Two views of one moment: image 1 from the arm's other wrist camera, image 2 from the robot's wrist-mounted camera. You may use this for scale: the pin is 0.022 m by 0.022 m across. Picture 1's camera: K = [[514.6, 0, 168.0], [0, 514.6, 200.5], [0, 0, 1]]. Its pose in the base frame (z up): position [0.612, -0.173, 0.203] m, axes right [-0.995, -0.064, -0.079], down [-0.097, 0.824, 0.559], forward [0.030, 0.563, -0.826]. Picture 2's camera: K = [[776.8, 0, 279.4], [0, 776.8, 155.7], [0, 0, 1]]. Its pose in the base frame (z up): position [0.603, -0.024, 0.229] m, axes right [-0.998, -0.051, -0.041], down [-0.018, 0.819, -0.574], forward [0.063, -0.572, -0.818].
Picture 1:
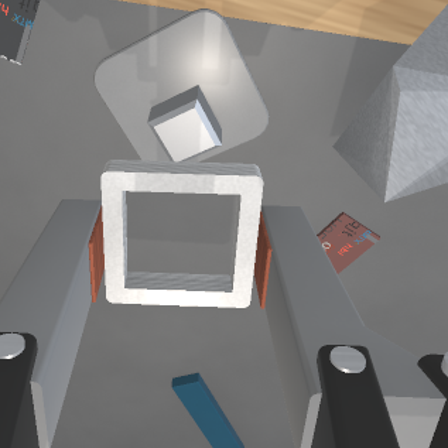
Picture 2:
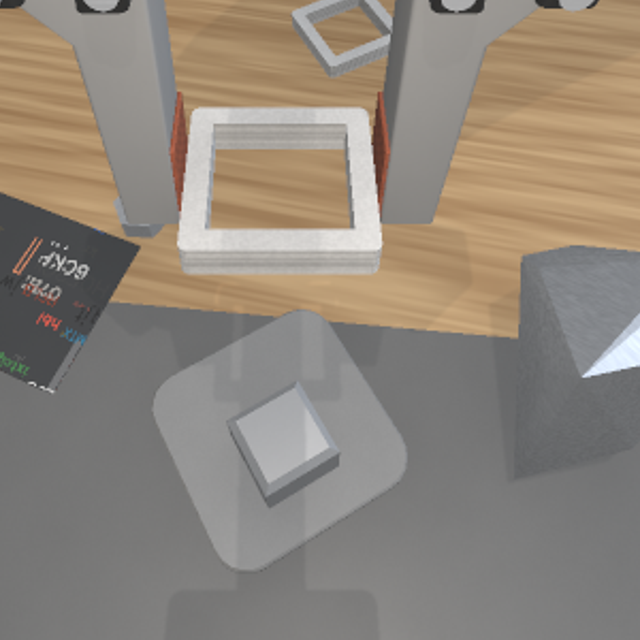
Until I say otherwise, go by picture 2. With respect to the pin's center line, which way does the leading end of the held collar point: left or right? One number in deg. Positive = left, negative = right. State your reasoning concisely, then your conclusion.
Leading end at (279, 198)
10 mm back along its center line: (279, 162)
If it were straight, that would be at (277, 168)
The difference has a component of 3.0 px right
At about 5.71 px/mm, that's 3.0 / 5.71 = 0.5 mm
Its tail end leans asin(0.5 / 10) = 3° that way, so its leading end points left
Final answer: 3
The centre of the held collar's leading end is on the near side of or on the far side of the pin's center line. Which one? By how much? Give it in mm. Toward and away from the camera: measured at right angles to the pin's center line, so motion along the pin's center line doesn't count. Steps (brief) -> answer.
Picture 2: leading end at (279, 198), pin at (282, 434)
Picture 1: leading end at (180, 228), pin at (184, 136)
Let g be the gap along the axis, d the offset away from picture 2's camera, and s the offset to the right in picture 2
s ≈ 4.8 mm
In picture 2 it looks 40.7 mm out along the axis: 0.27 g + 0.96 d - 0.04 s = 40.7
In picture 1 it looks 21.4 mm out along the axis: 0.45 g - 0.88 d - 0.15 s = 21.4
Solving: g = 85.5 mm, d = 18.6 mm
Final answer: far side, 18.6 mm
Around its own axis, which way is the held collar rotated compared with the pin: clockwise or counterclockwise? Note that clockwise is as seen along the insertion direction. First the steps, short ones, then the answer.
Across its leading end, its midline runs from (188, 198) to (371, 198)
Matched to the pin, that would run from (196, 234) to (356, 165)
So it's rolled about 29° clockwise
Final answer: clockwise
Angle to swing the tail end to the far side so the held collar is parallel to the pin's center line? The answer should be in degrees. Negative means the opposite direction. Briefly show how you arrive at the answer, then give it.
If it were straight, the held collar would be seen about 32° from end-on
It's seen about 40° from end-on
Its tail end leans 40 - 32 = 8° to the far side, so its leading end points to the near side
Final answer: -8
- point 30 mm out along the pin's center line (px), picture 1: (180, 176)
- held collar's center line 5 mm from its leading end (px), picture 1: (179, 239)
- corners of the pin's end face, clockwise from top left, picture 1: (153, 127), (194, 107), (215, 145), (175, 163)
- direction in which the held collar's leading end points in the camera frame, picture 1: [0.04, -0.44, 0.90]
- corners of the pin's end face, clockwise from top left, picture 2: (235, 421), (294, 387), (329, 447), (268, 484)
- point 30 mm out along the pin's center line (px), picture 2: (276, 397)
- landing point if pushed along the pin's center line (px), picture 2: (292, 362)
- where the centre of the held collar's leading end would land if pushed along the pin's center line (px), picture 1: (194, 90)
